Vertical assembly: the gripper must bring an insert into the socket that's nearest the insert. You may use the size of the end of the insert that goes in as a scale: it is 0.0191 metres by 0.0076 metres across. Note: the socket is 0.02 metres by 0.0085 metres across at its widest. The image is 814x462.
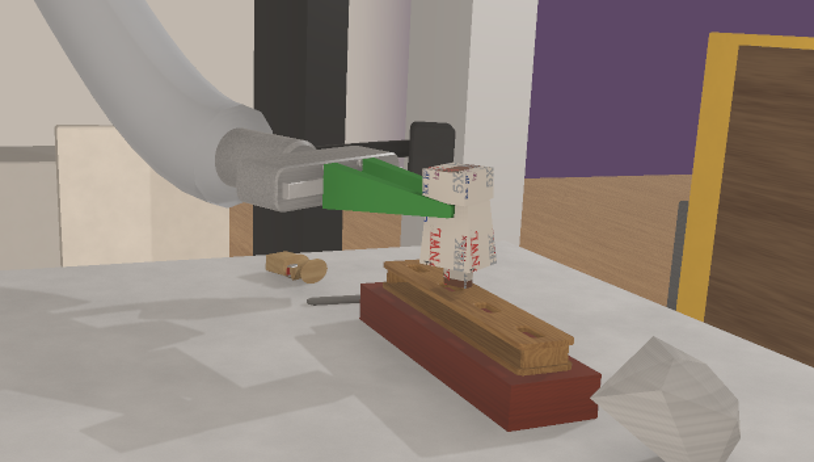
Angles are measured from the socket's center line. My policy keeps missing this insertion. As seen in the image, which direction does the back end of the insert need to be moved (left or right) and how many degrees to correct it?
Right, 3.2 degrees
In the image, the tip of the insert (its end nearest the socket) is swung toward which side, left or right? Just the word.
right
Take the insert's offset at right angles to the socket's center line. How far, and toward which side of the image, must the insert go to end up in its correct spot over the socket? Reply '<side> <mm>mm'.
left 5.0mm
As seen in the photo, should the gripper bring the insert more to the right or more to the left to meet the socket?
It should bring it more to the left.
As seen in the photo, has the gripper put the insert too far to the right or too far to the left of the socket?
It has put it too far to the right.
